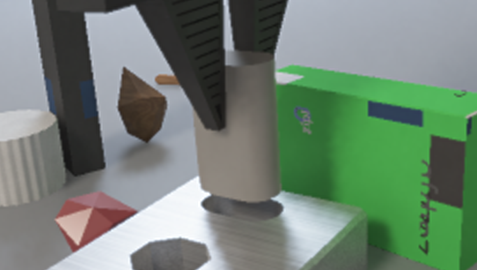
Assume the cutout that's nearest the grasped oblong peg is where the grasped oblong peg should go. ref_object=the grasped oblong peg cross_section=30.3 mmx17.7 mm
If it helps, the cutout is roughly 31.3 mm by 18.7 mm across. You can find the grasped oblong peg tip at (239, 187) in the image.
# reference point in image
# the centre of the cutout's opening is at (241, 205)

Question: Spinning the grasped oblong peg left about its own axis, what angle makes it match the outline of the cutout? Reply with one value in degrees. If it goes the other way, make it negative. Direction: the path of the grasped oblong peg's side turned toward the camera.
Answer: 0
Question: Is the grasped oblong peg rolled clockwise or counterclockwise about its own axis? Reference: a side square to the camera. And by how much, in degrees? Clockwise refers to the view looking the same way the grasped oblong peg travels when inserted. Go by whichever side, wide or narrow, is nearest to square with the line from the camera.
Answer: Clockwise, 34°
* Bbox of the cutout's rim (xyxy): [200, 191, 284, 221]
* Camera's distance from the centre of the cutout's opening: 25.2 cm
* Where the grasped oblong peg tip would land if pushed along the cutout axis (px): (240, 205)
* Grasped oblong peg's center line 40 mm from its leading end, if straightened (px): (232, 76)
